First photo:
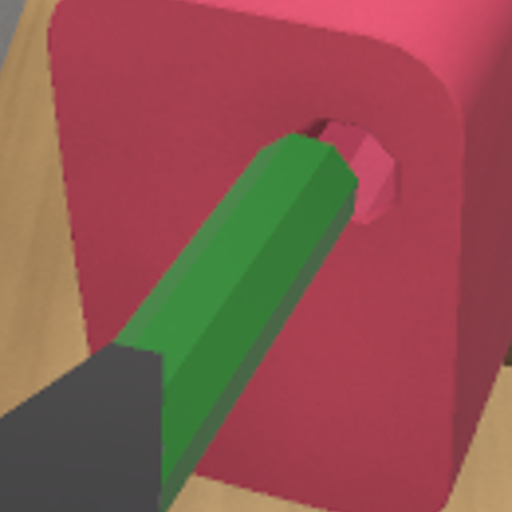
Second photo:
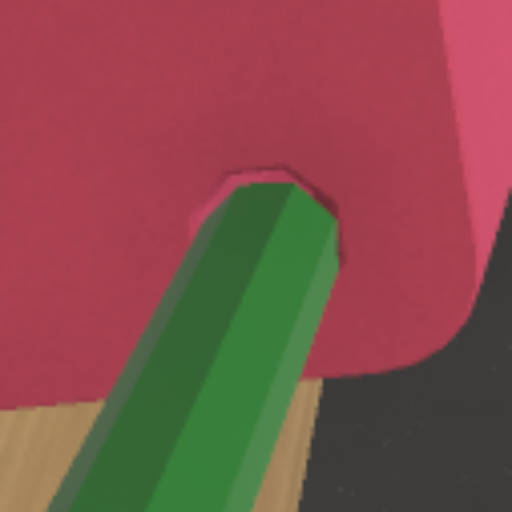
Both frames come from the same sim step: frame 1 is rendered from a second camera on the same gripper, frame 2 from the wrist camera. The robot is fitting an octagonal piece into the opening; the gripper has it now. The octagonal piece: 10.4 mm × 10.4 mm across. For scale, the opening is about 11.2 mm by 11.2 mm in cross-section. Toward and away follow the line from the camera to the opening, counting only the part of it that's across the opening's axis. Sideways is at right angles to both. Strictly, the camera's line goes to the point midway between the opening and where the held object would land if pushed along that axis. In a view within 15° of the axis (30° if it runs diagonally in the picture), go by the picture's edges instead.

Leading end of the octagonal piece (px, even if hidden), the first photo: (309, 178)
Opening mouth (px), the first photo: (342, 171)
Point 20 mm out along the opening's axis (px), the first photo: (269, 290)
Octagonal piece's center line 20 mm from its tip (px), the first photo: (231, 291)
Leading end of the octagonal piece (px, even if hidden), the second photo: (272, 242)
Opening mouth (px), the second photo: (267, 239)
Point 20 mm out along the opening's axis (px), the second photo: (194, 365)
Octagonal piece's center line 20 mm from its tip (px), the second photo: (214, 372)
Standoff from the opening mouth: 4.7 mm
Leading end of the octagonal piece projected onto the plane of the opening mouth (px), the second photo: (287, 217)
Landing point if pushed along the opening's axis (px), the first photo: (325, 152)
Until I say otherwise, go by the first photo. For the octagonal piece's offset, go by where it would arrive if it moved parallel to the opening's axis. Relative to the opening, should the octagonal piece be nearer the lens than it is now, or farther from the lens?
Farther
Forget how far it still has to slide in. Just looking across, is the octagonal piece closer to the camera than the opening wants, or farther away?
closer
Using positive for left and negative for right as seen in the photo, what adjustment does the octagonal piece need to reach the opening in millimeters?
-2.4 mm
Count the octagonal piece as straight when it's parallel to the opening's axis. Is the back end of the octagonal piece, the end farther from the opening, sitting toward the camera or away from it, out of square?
Toward the camera
